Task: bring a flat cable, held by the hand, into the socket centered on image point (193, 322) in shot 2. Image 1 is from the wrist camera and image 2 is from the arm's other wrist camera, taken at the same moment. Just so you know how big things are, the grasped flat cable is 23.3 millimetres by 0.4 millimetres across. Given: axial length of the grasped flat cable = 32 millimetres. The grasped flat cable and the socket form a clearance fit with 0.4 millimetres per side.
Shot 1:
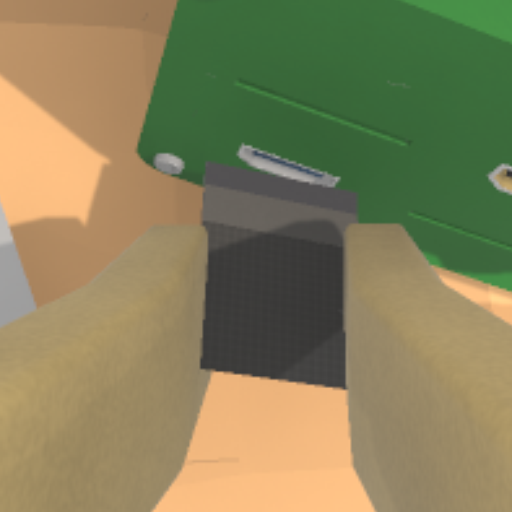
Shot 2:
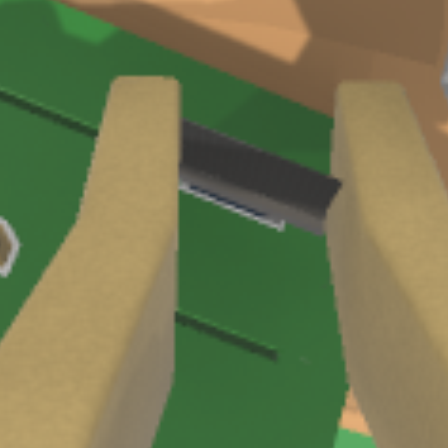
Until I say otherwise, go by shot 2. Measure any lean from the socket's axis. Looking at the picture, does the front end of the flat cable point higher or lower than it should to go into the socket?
higher
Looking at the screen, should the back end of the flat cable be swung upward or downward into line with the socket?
upward
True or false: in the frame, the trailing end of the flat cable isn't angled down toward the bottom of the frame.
False
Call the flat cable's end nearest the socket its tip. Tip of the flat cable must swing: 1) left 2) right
1
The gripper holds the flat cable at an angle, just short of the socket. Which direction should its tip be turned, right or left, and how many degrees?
Left, 13 degrees
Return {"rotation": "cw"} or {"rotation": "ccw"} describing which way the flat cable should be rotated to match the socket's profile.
{"rotation": "ccw"}
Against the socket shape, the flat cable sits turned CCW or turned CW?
CW
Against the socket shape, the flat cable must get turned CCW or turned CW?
CCW
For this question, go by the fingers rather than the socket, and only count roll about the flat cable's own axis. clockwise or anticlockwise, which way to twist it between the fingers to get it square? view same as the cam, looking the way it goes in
anticlockwise
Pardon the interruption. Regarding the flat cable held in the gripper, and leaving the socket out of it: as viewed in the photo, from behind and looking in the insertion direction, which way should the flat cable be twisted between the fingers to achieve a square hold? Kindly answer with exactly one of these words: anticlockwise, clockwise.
anticlockwise
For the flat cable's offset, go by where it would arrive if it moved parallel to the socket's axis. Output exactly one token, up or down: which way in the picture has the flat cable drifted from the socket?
up
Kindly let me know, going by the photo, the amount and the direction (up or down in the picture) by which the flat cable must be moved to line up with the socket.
Down, 16 mm
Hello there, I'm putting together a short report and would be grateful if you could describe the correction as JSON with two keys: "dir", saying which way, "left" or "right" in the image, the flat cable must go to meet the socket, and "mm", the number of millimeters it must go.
{"dir": "left", "mm": 5}
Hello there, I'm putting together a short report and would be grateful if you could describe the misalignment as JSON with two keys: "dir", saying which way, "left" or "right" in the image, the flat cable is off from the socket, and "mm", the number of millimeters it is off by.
{"dir": "right", "mm": 5}
